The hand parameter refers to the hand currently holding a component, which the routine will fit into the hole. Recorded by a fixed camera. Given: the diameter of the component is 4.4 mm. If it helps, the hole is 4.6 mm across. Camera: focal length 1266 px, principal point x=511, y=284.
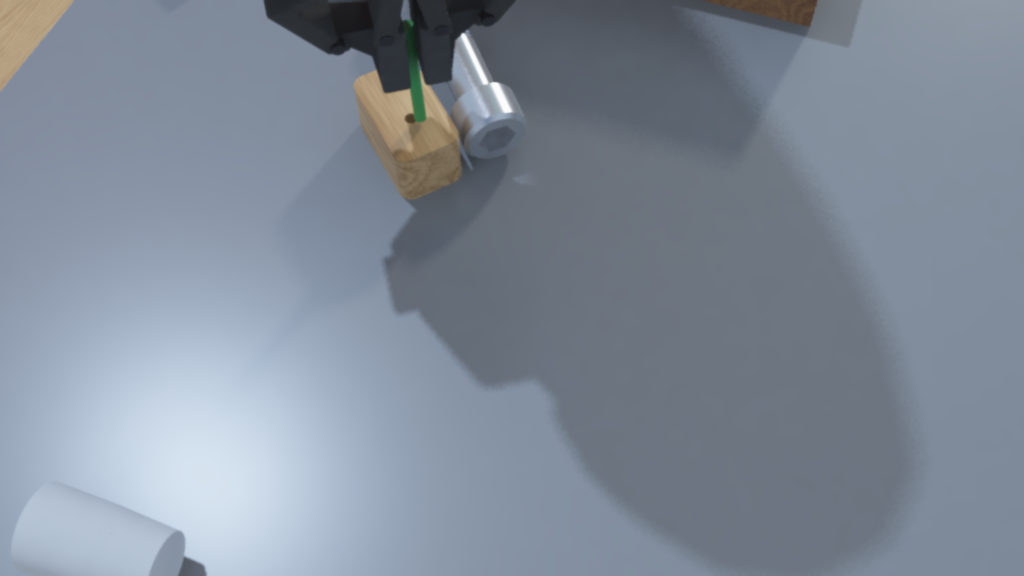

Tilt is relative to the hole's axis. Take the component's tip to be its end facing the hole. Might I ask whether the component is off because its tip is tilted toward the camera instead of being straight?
Yes
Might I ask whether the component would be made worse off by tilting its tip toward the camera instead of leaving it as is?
Yes
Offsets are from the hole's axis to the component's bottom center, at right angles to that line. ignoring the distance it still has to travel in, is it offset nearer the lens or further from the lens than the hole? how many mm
nearer the lens, 2 mm
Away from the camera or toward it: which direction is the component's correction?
Away from the camera.
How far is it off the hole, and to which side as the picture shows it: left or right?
3 mm to the right
